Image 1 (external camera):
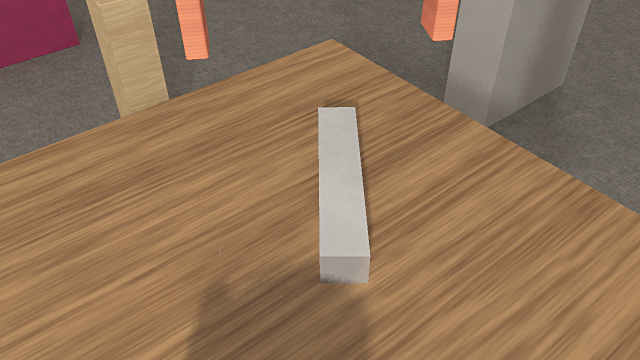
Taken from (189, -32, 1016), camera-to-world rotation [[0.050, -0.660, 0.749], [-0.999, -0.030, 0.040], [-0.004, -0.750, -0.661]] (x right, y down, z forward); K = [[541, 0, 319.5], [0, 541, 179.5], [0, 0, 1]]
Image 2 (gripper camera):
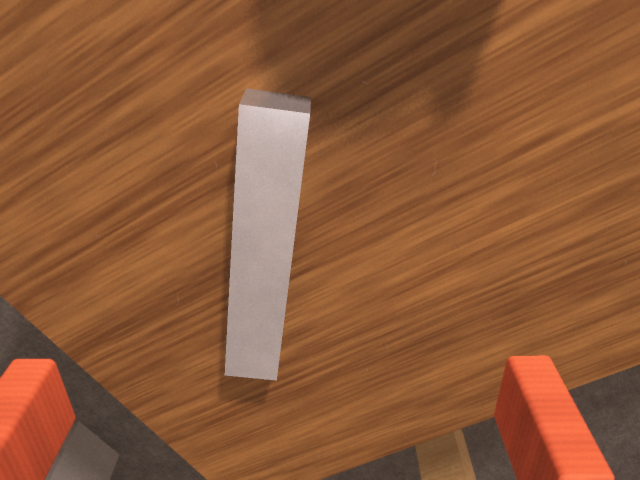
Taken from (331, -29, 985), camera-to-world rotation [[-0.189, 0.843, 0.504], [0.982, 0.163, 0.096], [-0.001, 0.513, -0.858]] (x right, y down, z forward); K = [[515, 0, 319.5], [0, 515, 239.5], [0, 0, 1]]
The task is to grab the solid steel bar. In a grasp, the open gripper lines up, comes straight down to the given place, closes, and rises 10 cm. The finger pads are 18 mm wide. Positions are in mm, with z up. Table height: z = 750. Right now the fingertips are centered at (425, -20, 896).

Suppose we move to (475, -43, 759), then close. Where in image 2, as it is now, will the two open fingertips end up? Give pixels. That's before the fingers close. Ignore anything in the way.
(138, 248) and (341, 246)

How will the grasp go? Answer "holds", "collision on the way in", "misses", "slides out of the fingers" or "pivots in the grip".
holds

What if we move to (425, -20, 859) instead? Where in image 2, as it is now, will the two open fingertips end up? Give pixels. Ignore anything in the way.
(119, 294) and (462, 292)

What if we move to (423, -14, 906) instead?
(75, 418) and (540, 415)
